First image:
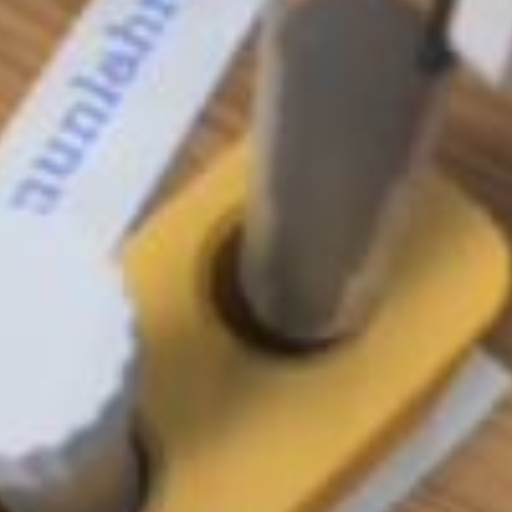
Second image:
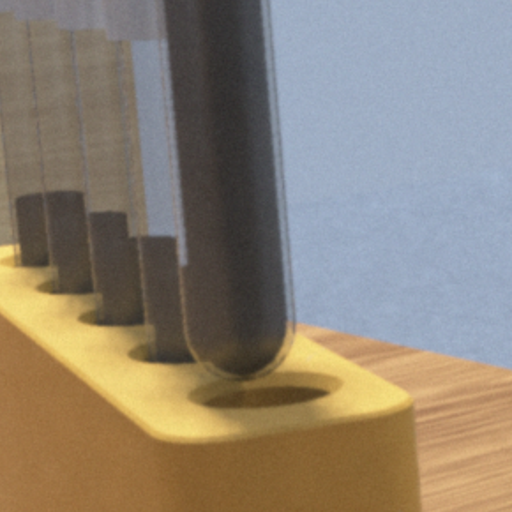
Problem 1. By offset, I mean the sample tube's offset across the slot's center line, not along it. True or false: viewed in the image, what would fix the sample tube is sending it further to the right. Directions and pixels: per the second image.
True

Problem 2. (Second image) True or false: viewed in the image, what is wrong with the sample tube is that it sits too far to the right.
False
